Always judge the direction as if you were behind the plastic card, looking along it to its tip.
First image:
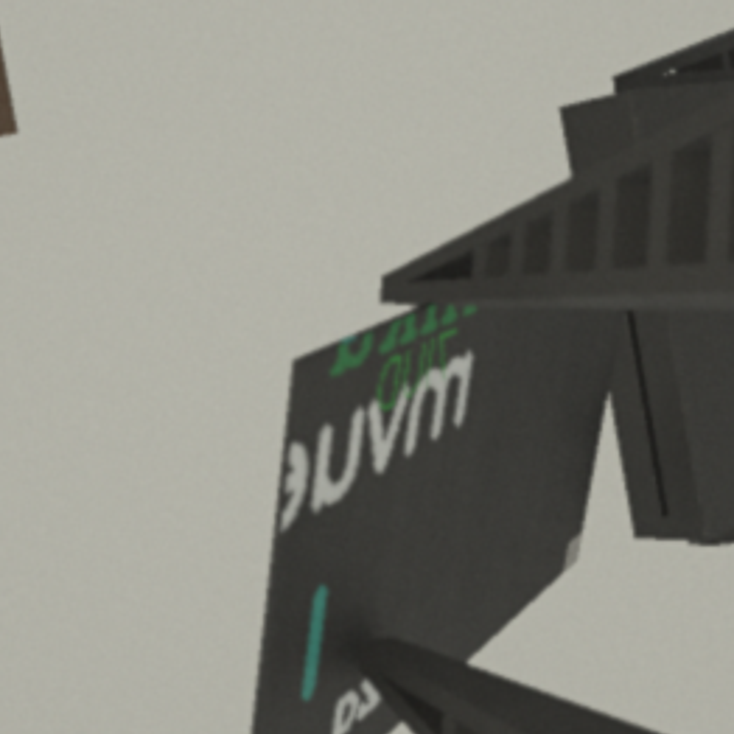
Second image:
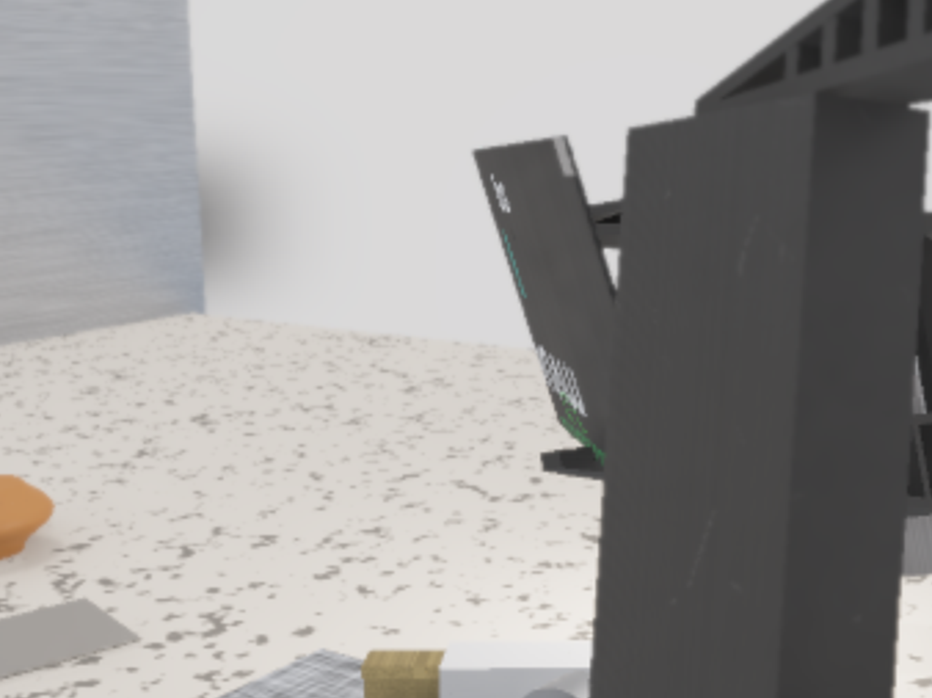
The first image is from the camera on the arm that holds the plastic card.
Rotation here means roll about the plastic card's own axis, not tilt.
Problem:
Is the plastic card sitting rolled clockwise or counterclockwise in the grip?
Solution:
Clockwise
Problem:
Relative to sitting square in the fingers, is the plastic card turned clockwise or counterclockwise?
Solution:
Clockwise
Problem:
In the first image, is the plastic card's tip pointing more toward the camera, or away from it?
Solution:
Away
